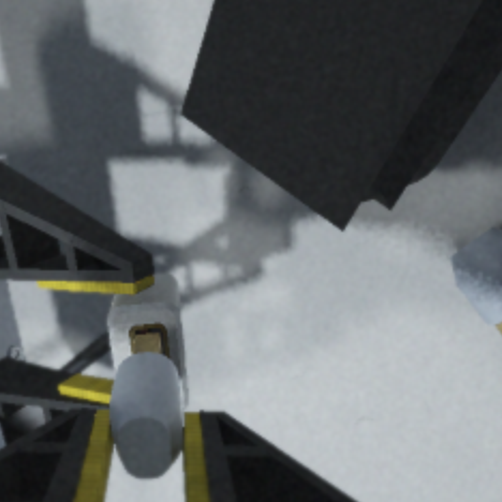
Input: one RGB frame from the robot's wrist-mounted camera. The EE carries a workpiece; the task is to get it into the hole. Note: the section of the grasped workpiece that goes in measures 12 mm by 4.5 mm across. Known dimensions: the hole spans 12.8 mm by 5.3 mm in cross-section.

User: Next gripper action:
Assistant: It's lined up and straight, so push it straight in.
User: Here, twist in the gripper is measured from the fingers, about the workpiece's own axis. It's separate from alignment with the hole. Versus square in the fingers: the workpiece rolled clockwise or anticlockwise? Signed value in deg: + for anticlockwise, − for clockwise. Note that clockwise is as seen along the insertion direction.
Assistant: 7
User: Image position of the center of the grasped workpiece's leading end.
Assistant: (151, 364)
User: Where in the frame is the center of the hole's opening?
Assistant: (151, 360)
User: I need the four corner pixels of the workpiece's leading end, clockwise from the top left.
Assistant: (134, 334), (159, 332), (166, 391), (143, 394)
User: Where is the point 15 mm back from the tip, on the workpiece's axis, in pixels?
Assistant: (148, 401)
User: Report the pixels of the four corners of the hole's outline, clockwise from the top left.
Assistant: (133, 330), (161, 327), (169, 390), (141, 392)
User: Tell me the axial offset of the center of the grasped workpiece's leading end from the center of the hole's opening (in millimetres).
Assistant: 1.6
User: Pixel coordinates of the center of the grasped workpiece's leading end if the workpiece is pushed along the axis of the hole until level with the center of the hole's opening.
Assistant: (151, 360)
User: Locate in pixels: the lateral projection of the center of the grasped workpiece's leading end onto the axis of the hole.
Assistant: (151, 364)
